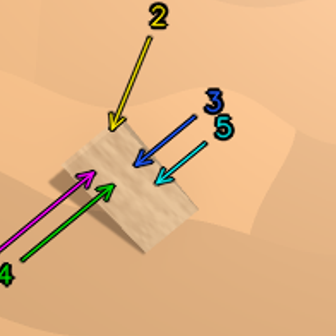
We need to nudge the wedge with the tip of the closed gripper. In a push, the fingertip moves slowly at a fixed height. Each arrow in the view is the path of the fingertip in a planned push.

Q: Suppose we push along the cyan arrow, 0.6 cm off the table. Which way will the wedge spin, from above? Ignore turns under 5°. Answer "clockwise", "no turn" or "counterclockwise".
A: clockwise
